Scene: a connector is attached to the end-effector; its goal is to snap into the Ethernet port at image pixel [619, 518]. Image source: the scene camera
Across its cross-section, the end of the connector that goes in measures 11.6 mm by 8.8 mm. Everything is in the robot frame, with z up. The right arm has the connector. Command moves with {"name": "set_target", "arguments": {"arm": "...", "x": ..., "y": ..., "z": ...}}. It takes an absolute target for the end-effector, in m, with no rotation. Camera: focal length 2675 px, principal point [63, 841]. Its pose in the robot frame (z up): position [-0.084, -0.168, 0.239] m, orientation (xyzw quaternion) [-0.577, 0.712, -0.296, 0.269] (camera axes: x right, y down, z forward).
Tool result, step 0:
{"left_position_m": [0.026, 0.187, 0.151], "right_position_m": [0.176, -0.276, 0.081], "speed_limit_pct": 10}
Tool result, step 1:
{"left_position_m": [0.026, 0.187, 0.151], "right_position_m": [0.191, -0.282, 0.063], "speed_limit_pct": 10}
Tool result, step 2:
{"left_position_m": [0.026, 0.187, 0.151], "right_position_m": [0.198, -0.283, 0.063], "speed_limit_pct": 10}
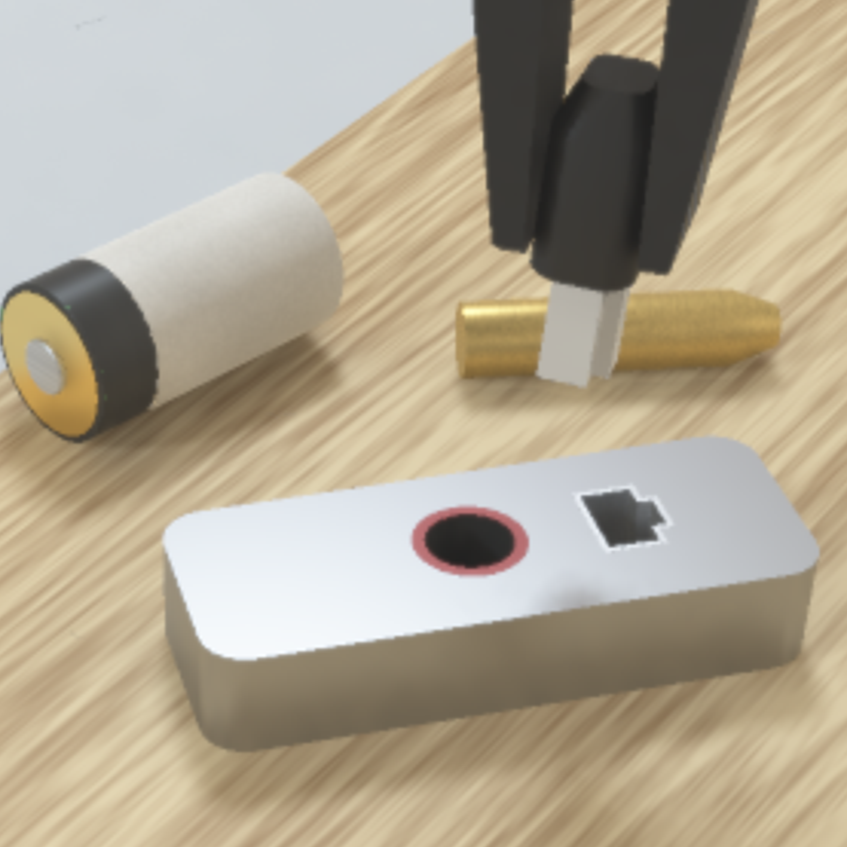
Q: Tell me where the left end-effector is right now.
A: [0.026, 0.187, 0.151]
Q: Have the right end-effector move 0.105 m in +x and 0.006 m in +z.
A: {"name": "set_target", "arguments": {"arm": "right", "x": 0.303, "y": -0.283, "z": 0.069}}
